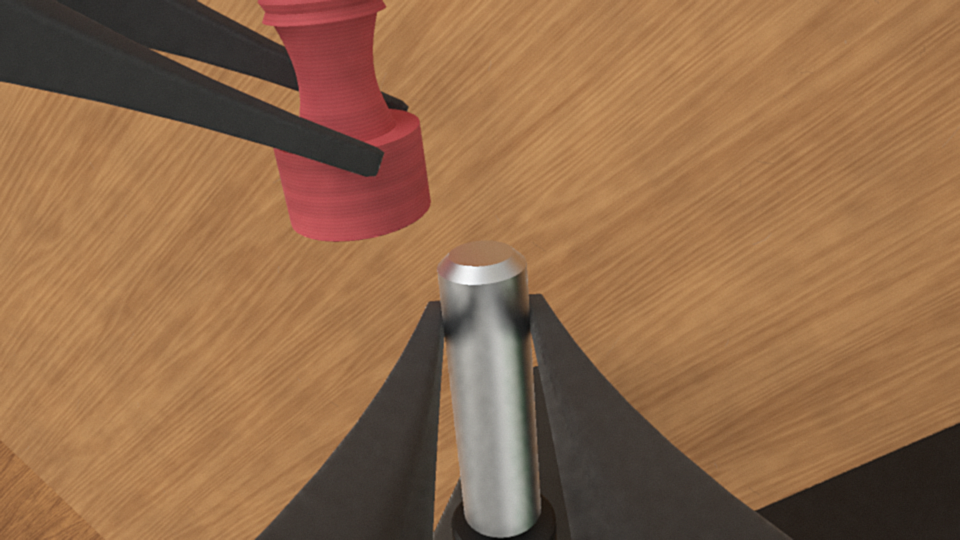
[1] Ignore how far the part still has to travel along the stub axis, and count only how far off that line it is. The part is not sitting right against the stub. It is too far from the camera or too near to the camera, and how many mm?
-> Too far from the camera, by 19.9 mm.
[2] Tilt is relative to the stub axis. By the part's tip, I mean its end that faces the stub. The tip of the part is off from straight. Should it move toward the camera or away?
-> toward
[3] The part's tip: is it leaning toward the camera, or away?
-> away
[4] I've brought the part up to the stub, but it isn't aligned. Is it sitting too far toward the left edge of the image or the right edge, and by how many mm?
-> The left edge, 18.9 mm
